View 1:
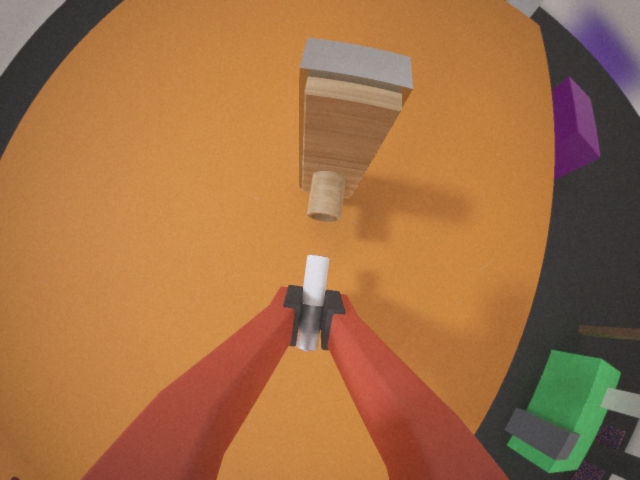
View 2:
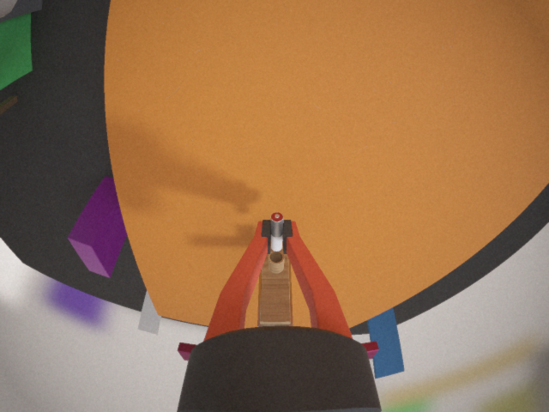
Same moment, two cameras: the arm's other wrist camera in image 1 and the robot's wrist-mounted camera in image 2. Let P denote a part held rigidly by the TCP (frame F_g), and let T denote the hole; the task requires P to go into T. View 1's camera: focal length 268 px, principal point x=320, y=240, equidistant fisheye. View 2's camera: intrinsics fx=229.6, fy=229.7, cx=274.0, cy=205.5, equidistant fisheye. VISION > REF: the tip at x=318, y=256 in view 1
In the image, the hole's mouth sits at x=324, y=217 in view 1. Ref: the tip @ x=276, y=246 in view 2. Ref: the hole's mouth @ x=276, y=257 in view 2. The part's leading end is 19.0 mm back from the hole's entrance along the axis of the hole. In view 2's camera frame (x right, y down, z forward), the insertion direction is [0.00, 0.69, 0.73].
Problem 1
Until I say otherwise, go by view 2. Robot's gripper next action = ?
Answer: It's lined up and straight, so push it straight in.
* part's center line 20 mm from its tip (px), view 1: x=313, y=298
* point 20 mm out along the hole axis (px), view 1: x=318, y=258
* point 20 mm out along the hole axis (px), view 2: x=276, y=246
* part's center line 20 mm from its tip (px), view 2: x=276, y=234
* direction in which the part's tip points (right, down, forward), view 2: [0.00, 0.69, 0.73]
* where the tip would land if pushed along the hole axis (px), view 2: x=276, y=257
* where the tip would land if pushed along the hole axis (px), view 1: x=323, y=217
